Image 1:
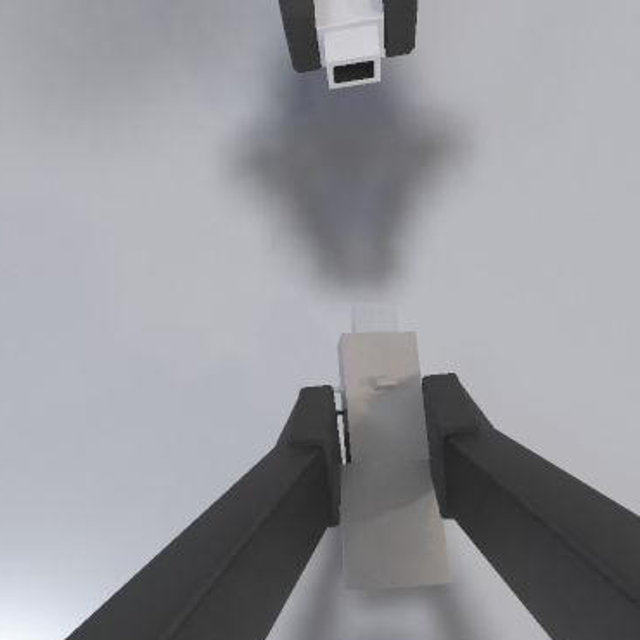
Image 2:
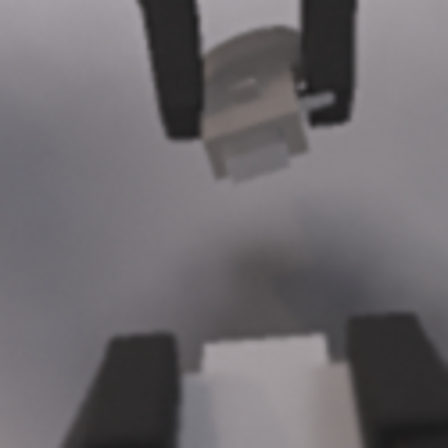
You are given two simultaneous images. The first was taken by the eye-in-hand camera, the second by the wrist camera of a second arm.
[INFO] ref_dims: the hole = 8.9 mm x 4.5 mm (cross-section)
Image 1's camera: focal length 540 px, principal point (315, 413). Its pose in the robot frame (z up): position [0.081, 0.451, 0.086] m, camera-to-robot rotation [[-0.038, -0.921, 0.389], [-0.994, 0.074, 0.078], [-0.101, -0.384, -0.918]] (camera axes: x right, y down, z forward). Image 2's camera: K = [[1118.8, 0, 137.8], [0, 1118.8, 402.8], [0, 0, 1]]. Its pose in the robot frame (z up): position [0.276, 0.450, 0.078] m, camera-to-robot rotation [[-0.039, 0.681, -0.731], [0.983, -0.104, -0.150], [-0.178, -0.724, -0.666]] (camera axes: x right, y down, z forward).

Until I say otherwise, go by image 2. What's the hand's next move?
Twist the gripped insert 12.6 degrees anticlockwise, as seen from its rear end. Then slide it straight in.

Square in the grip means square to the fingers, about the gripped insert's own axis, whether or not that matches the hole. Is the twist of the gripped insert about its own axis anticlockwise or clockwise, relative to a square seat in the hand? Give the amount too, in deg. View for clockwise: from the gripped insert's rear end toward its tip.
12.6 degrees clockwise
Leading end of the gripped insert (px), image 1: (372, 306)
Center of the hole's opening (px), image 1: (353, 72)
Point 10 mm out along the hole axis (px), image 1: (357, 111)
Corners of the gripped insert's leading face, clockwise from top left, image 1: (353, 302), (394, 302), (390, 310), (351, 311)
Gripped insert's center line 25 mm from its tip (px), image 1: (384, 432)
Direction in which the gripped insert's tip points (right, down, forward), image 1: [-0.06, -0.97, 0.24]
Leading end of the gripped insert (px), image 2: (257, 163)
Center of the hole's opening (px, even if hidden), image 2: (266, 371)
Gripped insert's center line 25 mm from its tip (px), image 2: (252, 102)
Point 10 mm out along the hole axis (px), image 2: (263, 321)
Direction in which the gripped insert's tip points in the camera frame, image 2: [-0.06, 0.56, -0.83]
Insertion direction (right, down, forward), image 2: [-0.07, 0.55, -0.84]
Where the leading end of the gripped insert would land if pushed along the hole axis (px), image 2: (268, 370)
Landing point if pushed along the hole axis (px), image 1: (352, 72)
